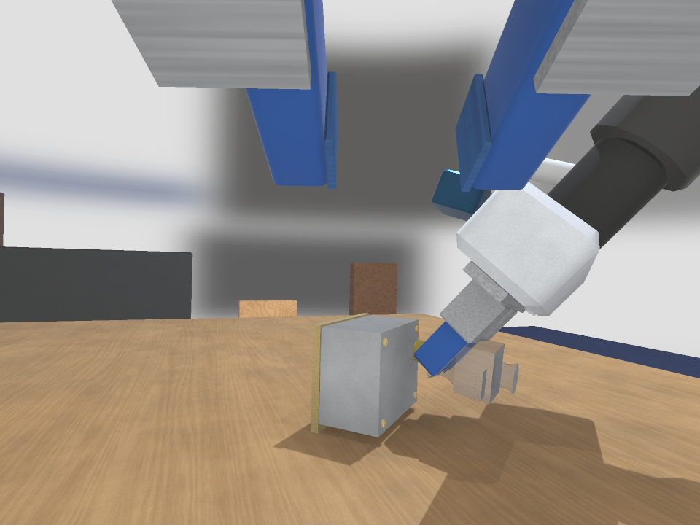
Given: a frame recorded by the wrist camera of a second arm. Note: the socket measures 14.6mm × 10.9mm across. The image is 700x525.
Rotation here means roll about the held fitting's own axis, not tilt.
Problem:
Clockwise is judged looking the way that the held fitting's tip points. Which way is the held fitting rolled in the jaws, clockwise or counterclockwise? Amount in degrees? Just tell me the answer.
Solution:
counterclockwise, 17°
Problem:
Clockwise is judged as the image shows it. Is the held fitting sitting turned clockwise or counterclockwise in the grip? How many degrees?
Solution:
counterclockwise, 17°
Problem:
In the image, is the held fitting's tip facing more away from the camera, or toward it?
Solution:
away
